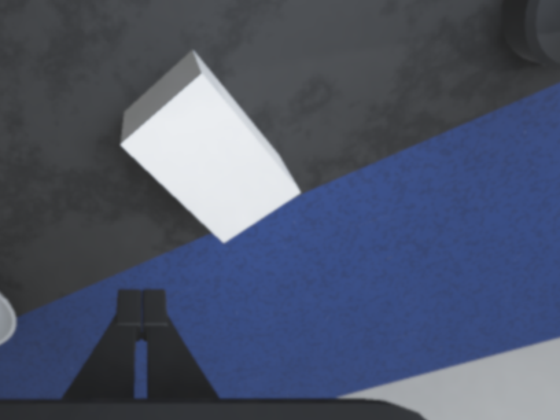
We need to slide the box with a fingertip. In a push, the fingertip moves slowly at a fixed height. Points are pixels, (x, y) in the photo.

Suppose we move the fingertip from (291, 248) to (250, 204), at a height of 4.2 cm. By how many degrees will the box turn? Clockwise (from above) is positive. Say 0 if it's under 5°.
0
